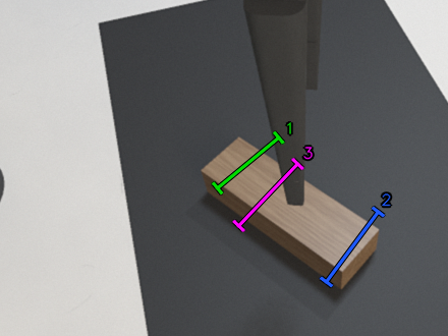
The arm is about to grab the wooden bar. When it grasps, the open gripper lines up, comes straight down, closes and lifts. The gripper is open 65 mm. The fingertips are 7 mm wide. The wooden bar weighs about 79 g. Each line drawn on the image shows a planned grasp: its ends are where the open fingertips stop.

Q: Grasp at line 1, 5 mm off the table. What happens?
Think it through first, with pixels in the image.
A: Open fingertips: (217, 188) and (278, 137)
Way in: a finger hits the wooden bar at (215, 173).
Answer: A finger hits the wooden bar on the way in.
